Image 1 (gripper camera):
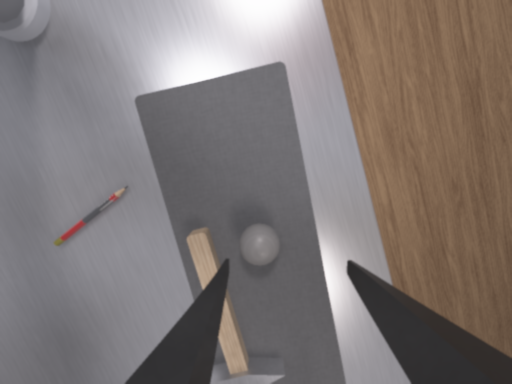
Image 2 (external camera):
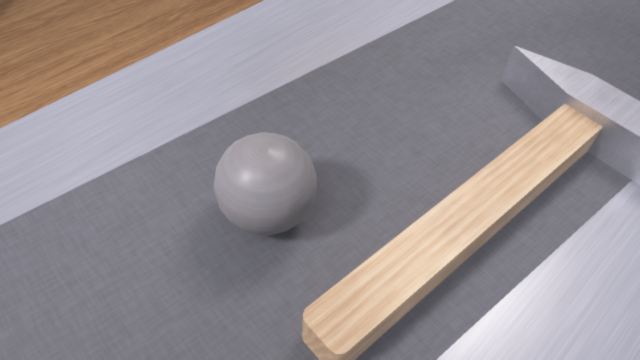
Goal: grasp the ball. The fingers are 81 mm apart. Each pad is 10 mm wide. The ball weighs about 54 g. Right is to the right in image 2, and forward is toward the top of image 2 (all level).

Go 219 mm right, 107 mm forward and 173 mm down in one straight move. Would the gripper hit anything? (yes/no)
yes
